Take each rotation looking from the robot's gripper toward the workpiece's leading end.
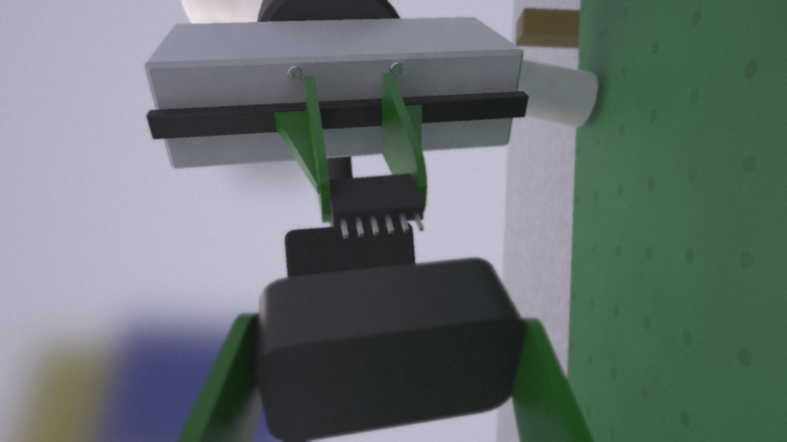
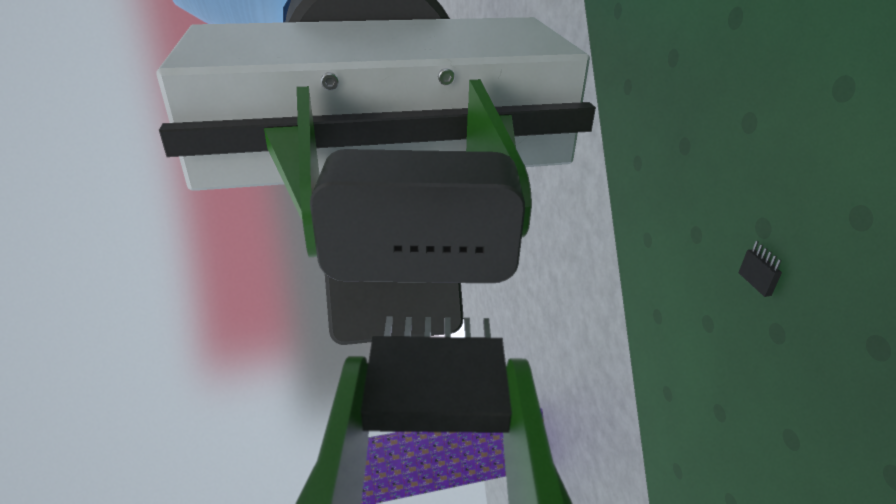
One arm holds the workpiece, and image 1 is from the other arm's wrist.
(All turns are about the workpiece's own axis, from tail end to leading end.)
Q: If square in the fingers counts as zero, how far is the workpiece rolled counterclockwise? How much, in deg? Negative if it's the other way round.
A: 0
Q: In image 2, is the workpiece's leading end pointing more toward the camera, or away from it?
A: away
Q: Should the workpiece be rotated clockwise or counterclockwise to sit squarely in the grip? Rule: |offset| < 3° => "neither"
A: neither
